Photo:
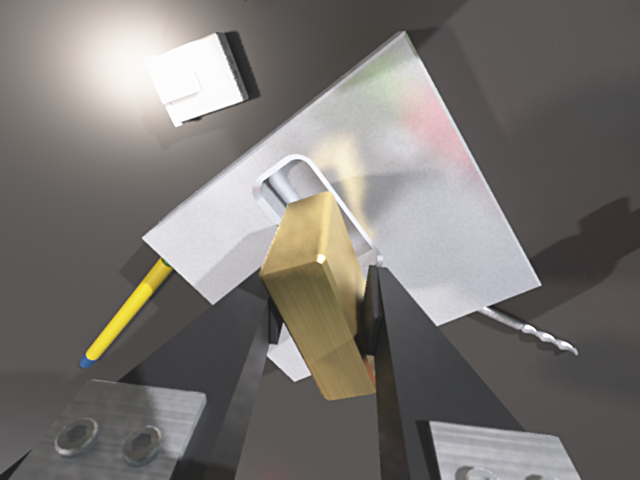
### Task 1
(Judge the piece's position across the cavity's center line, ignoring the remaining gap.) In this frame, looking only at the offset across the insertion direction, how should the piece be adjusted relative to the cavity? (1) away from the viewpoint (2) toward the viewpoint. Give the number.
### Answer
2

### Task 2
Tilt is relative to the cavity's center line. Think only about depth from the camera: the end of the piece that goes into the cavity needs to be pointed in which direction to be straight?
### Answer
Toward the camera

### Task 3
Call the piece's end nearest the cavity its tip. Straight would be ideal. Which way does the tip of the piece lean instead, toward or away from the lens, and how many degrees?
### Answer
Away from the lens, 2°

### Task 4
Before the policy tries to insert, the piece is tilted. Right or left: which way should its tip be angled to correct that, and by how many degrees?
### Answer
Right, 2 degrees

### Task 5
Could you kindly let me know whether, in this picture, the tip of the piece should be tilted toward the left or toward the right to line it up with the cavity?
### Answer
The tip should be tilted toward the right.

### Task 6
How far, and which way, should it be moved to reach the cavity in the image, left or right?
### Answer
5.4 mm left

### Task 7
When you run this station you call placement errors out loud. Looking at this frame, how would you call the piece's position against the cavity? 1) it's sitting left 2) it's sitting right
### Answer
2

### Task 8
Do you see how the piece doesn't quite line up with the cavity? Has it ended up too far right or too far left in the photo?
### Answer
It's ended up too far right.

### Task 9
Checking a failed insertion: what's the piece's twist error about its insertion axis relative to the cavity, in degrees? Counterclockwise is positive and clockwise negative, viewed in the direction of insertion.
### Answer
-16°

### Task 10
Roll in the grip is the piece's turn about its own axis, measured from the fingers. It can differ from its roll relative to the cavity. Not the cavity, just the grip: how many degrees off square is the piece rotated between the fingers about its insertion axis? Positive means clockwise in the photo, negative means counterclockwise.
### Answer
-24°
